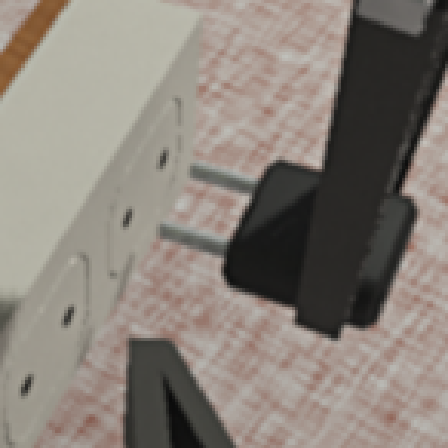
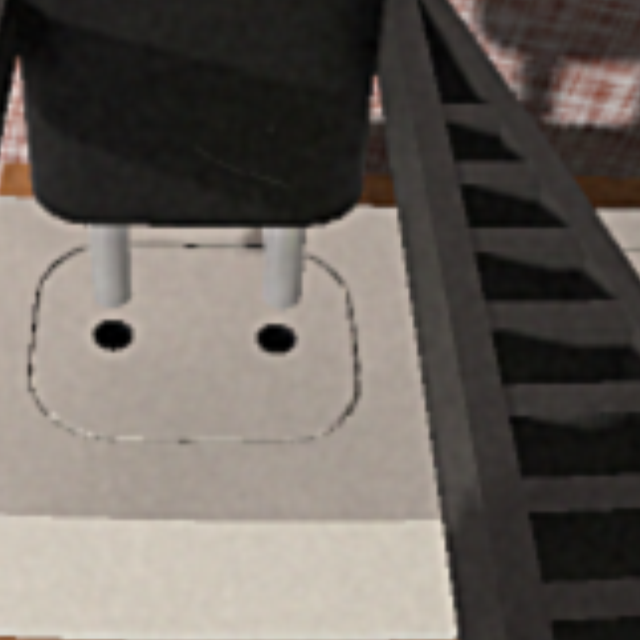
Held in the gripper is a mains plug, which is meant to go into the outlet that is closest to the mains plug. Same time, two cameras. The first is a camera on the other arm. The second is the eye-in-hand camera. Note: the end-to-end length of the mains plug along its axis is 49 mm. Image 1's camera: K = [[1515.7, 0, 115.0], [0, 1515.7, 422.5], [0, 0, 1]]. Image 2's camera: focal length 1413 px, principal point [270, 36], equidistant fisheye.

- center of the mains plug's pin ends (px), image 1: [176, 198]
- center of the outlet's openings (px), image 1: [145, 188]
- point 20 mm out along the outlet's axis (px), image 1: [231, 217]
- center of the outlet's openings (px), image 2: [194, 337]
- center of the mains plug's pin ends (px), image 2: [197, 297]
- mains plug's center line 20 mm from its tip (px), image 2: [197, 164]
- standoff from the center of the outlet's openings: 7.2 mm
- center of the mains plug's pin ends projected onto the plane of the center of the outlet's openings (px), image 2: [194, 338]
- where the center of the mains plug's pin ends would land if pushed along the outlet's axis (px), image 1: [145, 187]

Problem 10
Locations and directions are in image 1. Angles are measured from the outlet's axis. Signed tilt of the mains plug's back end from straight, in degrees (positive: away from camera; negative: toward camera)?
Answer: +2.1°

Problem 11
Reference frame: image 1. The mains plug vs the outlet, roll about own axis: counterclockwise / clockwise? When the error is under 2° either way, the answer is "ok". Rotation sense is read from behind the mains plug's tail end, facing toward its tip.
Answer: ok
